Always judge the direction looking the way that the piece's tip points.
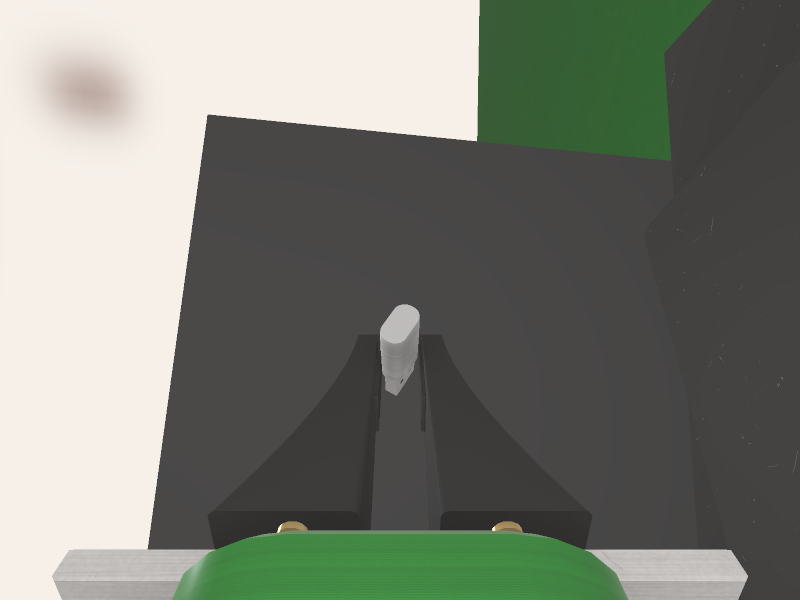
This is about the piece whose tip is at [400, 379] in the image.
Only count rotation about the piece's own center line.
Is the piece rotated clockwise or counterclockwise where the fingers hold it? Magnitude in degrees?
Clockwise, 31°
